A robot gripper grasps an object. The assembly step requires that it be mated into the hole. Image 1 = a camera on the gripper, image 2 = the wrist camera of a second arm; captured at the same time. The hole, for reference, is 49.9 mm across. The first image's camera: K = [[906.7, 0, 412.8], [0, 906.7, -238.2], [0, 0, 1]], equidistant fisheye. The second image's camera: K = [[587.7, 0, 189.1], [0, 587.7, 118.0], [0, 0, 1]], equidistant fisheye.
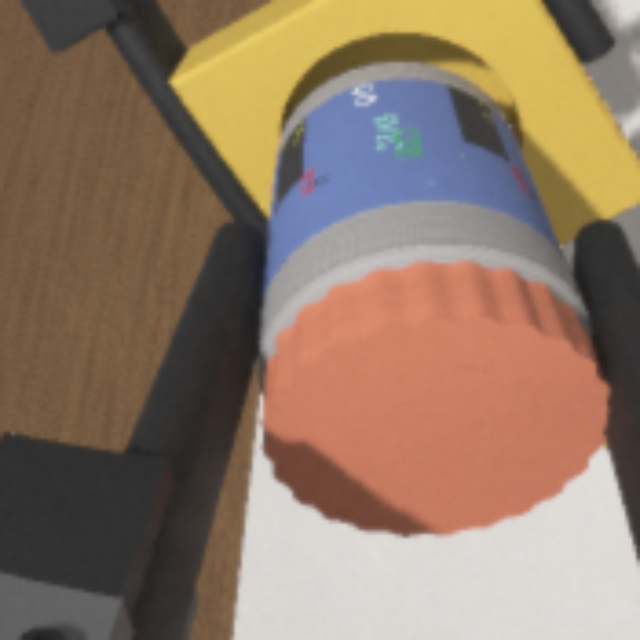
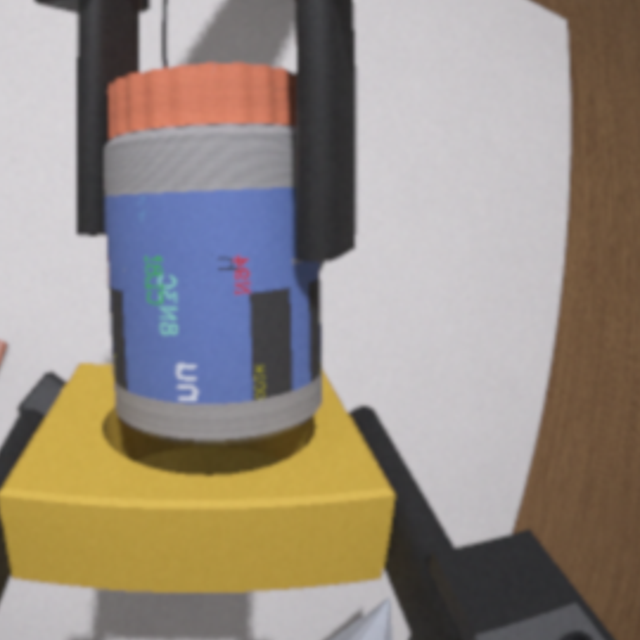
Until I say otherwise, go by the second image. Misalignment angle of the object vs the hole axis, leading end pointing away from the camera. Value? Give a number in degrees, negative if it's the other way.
-5
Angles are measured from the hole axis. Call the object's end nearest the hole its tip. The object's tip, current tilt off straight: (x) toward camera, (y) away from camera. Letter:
x
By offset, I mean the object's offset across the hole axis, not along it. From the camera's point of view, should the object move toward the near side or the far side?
Toward the near side.
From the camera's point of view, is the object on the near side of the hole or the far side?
The far side.
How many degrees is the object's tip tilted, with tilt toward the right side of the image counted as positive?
2°
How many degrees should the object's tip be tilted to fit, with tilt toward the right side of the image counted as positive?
-2°
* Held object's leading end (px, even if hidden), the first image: (396, 164)
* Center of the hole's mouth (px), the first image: (400, 144)
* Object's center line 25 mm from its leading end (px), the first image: (406, 232)
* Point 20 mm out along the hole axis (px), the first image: (401, 191)
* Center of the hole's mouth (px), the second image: (208, 422)
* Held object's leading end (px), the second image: (219, 408)
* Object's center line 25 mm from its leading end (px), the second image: (215, 307)
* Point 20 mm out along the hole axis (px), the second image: (208, 344)
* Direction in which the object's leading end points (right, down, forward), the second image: [0.04, 0.99, -0.15]
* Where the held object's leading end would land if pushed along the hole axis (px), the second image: (219, 418)
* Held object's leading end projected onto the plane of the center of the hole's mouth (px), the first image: (396, 158)
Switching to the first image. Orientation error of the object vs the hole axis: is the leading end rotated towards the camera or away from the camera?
Towards
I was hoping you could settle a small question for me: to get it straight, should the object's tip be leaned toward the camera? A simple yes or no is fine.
No
